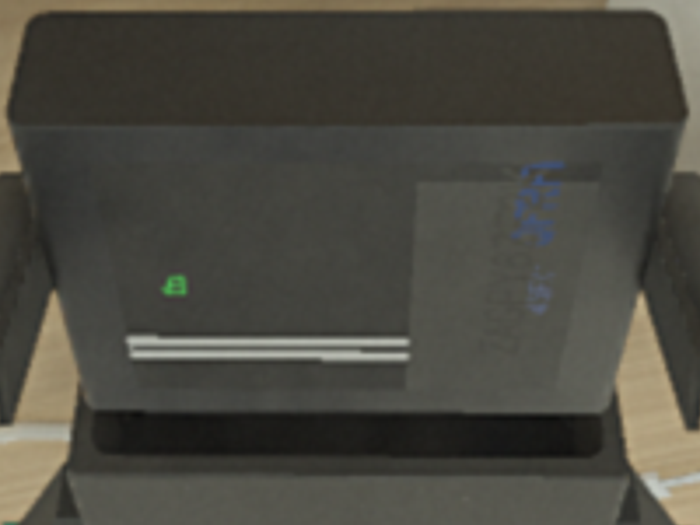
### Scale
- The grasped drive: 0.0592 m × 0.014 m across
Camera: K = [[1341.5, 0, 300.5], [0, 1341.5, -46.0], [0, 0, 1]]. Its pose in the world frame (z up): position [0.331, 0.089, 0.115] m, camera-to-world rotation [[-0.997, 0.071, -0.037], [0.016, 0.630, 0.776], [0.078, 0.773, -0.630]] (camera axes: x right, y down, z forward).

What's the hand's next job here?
It's lined up and straight, so guide it straight in.
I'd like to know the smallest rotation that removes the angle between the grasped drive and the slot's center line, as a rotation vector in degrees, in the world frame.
[0, 0, 0]
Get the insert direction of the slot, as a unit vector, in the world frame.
[0.00, 0.99, 0.12]
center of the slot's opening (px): (345, 396)
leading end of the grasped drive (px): (345, 355)
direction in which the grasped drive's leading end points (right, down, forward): [0.03, 0.72, 0.69]
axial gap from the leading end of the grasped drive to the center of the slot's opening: 10 mm
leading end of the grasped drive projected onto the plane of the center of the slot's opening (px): (345, 396)
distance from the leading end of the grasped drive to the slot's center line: 0 mm
